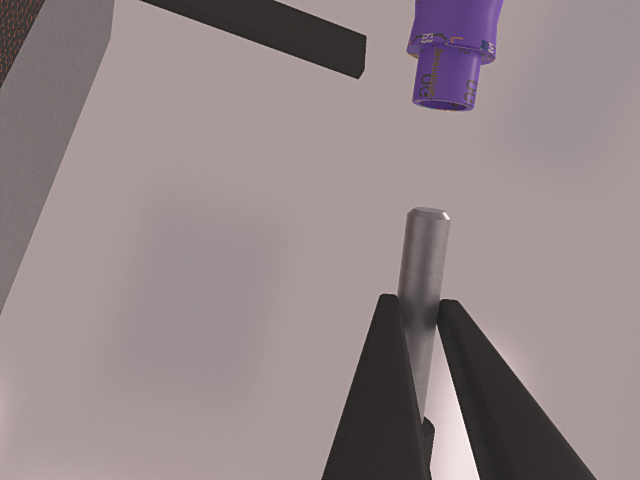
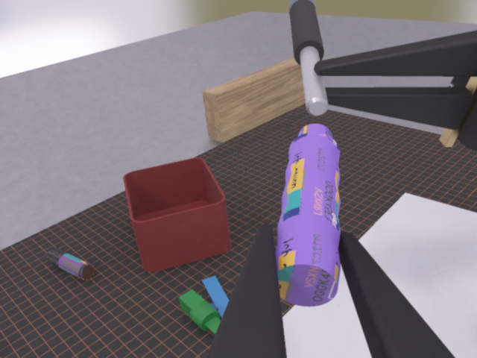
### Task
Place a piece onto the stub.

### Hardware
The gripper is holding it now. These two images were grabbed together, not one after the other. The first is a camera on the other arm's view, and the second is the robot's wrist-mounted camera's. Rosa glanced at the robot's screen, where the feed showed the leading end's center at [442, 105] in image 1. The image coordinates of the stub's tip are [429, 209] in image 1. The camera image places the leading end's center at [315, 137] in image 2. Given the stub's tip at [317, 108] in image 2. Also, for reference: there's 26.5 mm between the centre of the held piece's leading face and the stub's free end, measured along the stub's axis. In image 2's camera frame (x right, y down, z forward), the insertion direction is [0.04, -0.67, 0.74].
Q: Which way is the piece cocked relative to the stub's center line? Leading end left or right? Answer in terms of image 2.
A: right
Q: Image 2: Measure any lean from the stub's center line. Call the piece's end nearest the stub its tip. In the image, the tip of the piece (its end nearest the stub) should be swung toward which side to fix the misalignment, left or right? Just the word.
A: left
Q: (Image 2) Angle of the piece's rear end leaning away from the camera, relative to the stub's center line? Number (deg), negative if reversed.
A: -5
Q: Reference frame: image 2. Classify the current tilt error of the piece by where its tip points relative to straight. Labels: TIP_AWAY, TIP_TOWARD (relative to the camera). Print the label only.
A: TIP_AWAY
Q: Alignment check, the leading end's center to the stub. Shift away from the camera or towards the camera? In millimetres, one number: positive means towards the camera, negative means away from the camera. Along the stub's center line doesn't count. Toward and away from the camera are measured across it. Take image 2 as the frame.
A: -1.6
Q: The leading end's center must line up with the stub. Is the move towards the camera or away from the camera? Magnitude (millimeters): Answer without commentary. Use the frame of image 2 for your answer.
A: 1.6 mm away
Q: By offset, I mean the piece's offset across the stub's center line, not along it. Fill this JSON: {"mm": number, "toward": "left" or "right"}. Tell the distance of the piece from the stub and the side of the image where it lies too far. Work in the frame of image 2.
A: {"mm": 3.1, "toward": "left"}
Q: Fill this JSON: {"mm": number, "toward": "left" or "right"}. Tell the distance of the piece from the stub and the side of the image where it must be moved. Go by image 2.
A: {"mm": 3.1, "toward": "right"}
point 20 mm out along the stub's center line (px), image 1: [439, 131]
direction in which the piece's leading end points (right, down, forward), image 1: [-0.14, 0.99, 0.07]
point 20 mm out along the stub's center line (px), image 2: [320, 131]
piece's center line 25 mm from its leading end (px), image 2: [312, 169]
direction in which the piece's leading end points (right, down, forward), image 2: [0.17, -0.61, 0.77]
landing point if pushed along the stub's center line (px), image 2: [310, 106]
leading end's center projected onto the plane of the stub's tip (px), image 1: [429, 207]
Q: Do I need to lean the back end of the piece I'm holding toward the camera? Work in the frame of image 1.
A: Yes.
